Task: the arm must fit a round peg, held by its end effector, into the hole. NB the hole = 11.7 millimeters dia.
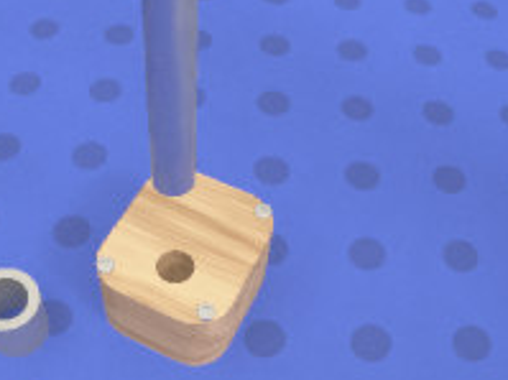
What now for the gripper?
It's lined up and straight, so slide it straight in.
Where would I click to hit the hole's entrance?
(175, 266)
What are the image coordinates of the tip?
(173, 178)
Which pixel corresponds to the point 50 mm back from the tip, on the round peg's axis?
(170, 31)
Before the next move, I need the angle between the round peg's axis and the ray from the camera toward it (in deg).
37 deg
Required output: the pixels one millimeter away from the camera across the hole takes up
2.9
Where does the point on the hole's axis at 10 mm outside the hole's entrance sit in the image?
(174, 249)
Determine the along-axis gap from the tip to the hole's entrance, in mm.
44.9 mm
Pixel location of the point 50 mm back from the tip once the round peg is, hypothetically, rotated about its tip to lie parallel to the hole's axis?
(170, 31)
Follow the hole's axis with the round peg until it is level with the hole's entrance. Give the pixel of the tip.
(175, 266)
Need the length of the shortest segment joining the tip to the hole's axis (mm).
0.0 mm
